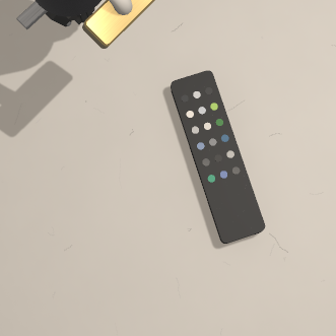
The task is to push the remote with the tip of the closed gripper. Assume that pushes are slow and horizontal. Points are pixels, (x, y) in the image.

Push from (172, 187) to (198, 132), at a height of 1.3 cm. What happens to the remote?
It slides, and turns clockwise by about 15° (seen from above).

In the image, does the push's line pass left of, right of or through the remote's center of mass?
Left of it

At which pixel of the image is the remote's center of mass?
(216, 155)

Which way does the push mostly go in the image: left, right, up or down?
up
